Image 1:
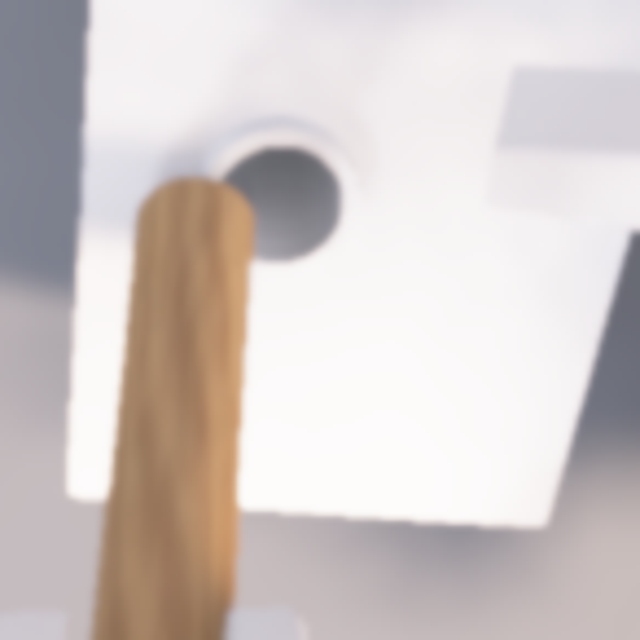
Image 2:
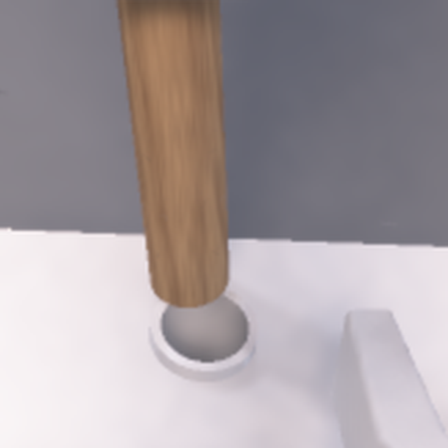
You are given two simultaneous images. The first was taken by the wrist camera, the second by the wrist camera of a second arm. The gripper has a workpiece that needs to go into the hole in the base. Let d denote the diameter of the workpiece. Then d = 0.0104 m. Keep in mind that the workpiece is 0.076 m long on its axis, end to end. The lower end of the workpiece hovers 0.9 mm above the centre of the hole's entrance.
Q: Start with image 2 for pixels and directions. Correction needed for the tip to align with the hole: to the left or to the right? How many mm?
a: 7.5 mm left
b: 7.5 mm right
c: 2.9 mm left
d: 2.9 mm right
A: d
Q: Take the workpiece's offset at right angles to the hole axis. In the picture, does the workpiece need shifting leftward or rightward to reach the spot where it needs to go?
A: It needs shifting rightward.
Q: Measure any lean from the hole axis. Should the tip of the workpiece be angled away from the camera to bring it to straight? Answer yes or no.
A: yes
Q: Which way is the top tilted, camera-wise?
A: Away from the camera.
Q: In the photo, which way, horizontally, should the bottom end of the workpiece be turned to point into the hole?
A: Left
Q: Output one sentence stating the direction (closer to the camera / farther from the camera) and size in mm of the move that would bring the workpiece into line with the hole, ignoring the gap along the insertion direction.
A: Move it 6.8 mm closer to the camera.
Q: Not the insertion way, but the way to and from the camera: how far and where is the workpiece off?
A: 6.8 mm too far from the camera
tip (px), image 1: (194, 226)
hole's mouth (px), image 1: (279, 206)
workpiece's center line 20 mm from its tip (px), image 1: (181, 391)
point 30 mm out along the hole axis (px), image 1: (293, 418)
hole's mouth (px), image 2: (204, 326)
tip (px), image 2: (189, 277)
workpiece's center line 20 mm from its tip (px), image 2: (180, 162)
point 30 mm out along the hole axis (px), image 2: (233, 157)
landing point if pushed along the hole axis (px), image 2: (189, 281)
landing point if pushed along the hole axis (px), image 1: (194, 221)
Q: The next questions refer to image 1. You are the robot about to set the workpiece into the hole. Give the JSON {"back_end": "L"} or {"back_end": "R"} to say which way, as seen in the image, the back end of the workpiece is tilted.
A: {"back_end": "L"}
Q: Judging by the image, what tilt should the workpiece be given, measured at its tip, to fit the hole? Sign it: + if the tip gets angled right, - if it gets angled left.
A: -3.7°
